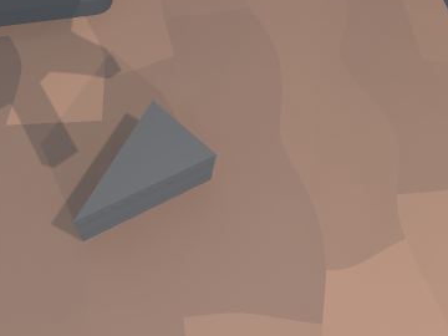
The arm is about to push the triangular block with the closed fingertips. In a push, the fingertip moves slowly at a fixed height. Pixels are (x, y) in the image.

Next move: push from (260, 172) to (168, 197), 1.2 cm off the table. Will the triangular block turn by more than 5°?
No.
